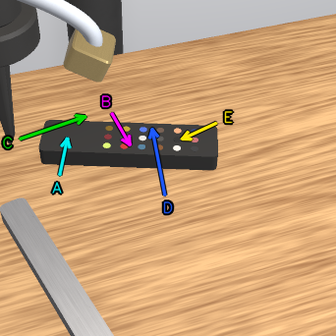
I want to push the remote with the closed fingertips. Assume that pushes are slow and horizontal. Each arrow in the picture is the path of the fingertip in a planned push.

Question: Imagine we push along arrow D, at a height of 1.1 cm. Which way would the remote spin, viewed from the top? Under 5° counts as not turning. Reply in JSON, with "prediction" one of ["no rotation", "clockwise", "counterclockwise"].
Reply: {"prediction": "counterclockwise"}
